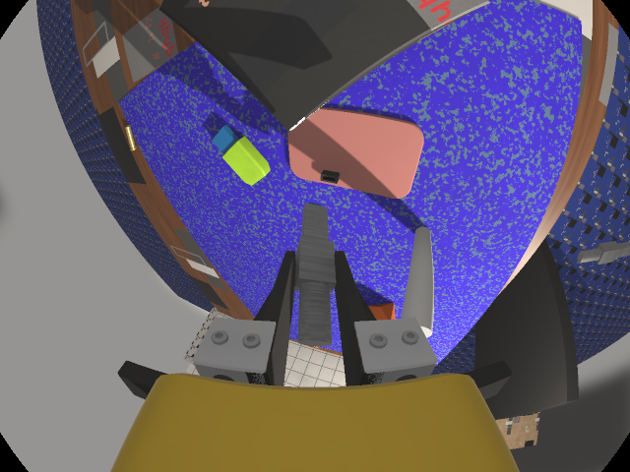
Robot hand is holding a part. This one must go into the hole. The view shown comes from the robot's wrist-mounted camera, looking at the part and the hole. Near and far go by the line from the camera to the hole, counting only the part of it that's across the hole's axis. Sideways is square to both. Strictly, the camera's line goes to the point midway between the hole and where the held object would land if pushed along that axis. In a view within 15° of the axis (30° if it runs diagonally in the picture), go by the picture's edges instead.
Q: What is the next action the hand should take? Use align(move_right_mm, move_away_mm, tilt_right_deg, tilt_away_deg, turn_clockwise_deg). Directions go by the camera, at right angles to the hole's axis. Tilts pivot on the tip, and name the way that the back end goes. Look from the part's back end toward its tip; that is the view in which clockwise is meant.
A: align(-0.2, -5.7, -18, 8, -15)
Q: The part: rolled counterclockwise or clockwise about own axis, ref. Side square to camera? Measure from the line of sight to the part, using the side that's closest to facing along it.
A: clockwise
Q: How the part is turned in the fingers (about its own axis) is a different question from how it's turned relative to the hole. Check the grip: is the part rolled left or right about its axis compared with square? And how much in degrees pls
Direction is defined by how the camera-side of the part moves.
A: 15 degrees right
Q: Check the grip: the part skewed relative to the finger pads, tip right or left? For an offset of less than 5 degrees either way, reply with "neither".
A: neither
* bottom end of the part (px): x=314, y=204
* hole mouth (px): x=328, y=178
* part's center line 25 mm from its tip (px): x=314, y=232
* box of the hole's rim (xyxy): [322, 176, 335, 181]
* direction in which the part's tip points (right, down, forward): [0.00, -0.73, 0.69]
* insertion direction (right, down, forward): [0.33, -0.69, 0.64]
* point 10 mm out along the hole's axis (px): x=324, y=186
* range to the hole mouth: 16.3 cm
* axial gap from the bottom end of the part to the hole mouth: 24 mm
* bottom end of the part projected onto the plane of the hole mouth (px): x=325, y=184
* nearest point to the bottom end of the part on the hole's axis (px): x=317, y=198
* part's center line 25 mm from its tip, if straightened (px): x=300, y=230
